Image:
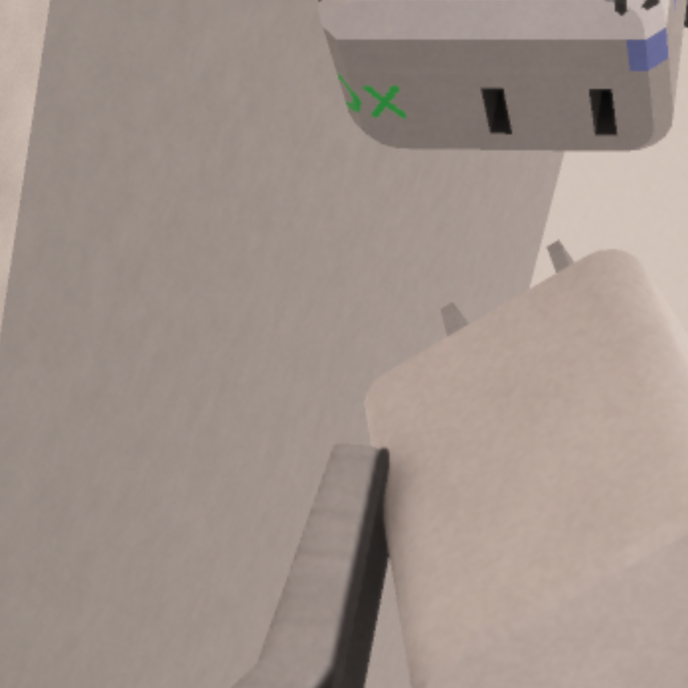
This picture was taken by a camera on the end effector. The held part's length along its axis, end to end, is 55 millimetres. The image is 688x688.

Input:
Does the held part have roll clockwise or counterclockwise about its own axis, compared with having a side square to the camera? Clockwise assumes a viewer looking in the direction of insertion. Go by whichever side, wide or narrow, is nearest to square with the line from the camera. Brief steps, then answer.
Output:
Across its leading end, its midline runs from [455, 327] to [572, 259]
Square to the camera, that would run from [448, 314] to [579, 272]
So it's rolled about 15° counterclockwise
Answer: counterclockwise
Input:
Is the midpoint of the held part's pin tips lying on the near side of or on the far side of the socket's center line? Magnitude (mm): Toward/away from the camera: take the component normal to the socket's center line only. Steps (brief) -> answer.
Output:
Leading end at [513, 293], socket at [549, 111]
Gap along the axis ≈ 31.0 mm
Pushed straight in, it lands at [552, 84]
Its miss has a component of 27.8 px to the near side
Scale that way ≈ 6.14 px/mm
Offset = 27.8 / 6.14 = 4.5 mm
Answer: 4.5 mm to the near side
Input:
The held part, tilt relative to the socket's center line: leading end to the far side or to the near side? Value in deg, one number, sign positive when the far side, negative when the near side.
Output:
22
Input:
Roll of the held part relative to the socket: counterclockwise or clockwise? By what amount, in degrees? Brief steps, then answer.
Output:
Across its leading end, its midline runs from [455, 327] to [572, 259]
Matched to the socket, that would run from [446, 308] to [580, 279]
So it's rolled about 22° counterclockwise
Answer: 22 degrees counterclockwise
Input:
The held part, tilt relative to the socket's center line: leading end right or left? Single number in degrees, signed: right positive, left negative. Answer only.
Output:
-15
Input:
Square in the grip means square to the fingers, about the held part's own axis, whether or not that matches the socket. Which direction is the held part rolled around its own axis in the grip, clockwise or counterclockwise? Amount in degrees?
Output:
31 degrees counterclockwise
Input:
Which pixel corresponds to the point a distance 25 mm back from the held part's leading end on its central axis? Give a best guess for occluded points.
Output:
[561, 440]
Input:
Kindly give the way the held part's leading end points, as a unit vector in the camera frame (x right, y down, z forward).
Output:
[-0.21, -0.55, 0.81]
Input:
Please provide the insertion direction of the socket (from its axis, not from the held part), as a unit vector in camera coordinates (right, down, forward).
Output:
[0.12, -0.79, 0.60]
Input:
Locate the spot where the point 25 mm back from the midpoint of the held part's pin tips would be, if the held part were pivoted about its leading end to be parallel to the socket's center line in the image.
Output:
[475, 500]
